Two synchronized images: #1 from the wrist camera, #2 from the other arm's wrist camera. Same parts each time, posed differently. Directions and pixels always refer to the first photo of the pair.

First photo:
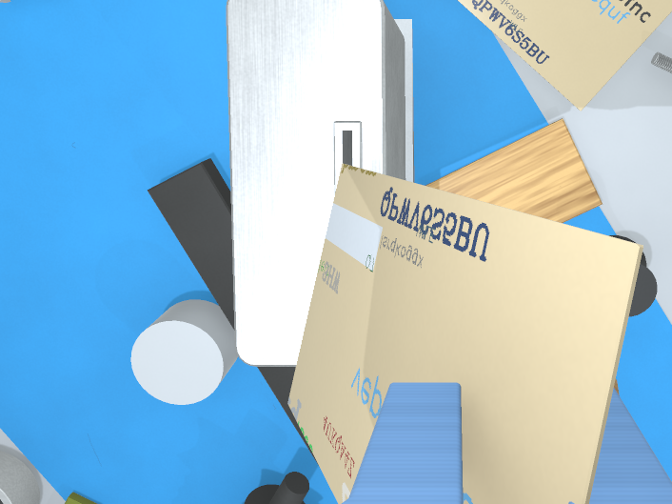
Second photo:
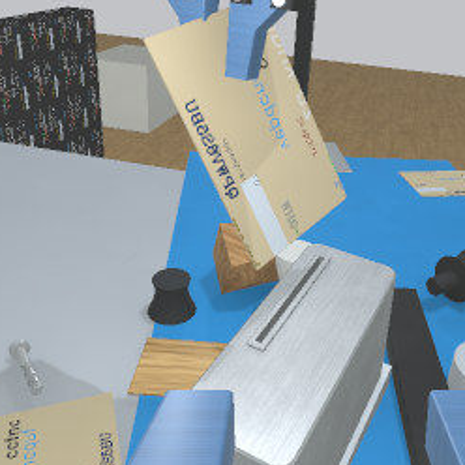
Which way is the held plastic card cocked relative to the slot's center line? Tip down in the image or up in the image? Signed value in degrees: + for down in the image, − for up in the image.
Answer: -2
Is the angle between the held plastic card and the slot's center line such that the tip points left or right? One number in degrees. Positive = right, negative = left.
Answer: -29
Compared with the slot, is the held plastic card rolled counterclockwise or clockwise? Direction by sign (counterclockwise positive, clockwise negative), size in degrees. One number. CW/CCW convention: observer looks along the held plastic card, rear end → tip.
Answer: -14
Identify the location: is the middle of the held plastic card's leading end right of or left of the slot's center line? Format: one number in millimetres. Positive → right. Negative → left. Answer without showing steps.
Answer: -1.7
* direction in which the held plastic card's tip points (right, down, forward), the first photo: [-0.48, -0.09, 0.87]

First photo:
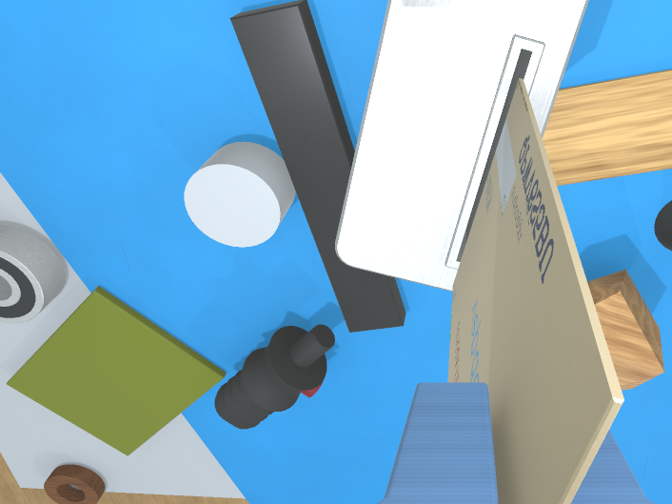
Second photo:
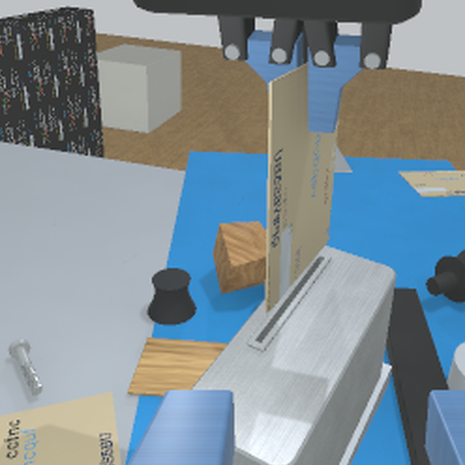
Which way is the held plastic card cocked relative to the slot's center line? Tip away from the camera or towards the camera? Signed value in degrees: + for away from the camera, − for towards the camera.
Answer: -4
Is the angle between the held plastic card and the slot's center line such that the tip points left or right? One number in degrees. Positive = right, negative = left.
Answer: 1
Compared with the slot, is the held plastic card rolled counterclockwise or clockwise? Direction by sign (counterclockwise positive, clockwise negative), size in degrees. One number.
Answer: 0
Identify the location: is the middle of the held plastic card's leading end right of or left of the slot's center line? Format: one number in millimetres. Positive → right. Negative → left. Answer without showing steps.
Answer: -2.1
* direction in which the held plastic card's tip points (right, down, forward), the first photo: [0.03, -0.40, 0.92]

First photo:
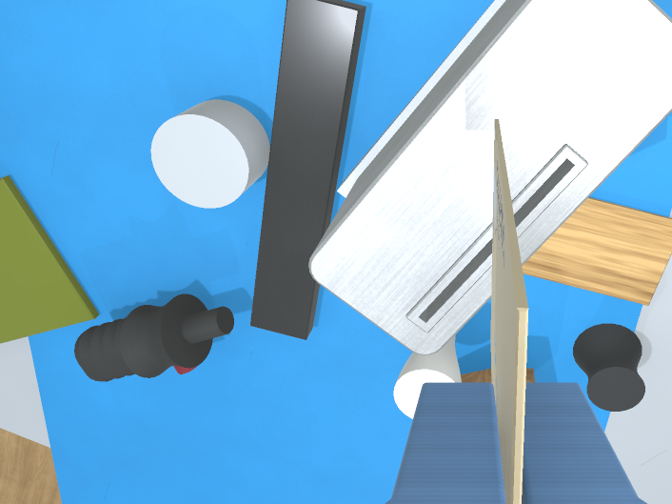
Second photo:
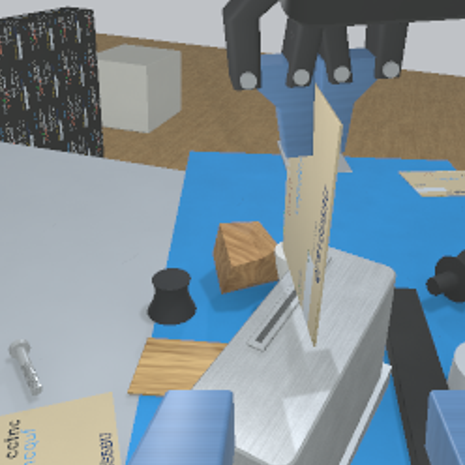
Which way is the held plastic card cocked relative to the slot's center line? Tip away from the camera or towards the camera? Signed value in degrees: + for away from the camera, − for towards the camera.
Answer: 2
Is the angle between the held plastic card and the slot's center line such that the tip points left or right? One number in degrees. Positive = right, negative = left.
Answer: 2
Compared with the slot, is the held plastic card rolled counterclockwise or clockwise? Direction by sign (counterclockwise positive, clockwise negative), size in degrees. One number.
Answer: 40
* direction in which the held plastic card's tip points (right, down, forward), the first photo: [0.05, -0.24, 0.97]
